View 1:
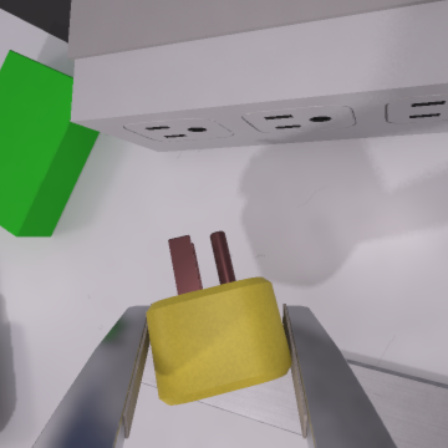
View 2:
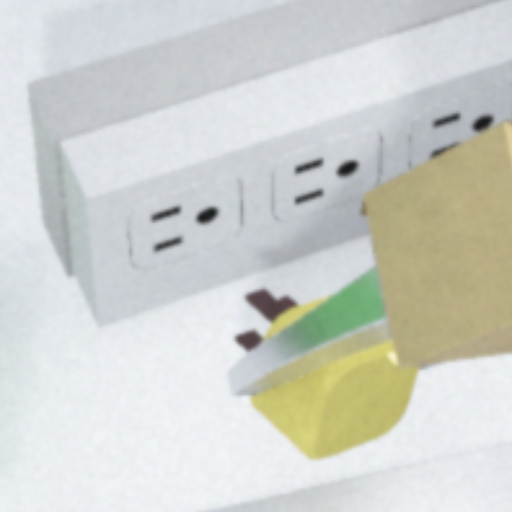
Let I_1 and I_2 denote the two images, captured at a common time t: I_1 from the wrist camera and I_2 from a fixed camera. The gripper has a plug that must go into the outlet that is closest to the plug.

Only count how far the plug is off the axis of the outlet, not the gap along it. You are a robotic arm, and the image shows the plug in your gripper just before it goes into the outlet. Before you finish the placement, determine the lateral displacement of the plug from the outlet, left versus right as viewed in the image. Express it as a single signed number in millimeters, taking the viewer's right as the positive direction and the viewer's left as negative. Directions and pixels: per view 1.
+6.0 mm
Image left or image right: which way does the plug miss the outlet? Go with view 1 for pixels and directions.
Image right
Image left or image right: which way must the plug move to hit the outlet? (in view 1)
Image left
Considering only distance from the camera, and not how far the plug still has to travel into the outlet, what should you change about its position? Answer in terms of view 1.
Move it farther from the camera
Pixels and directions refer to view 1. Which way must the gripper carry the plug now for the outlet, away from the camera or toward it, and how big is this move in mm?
Away from the camera, 5.1 mm.
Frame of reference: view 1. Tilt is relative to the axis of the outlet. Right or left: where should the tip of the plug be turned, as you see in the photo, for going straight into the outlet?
right
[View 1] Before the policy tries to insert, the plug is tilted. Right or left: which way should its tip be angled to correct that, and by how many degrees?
Right, 12 degrees
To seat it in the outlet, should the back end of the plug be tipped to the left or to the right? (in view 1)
left
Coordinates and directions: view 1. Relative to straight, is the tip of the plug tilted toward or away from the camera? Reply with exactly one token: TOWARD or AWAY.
AWAY
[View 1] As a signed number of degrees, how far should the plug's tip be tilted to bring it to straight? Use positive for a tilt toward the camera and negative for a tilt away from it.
+13°
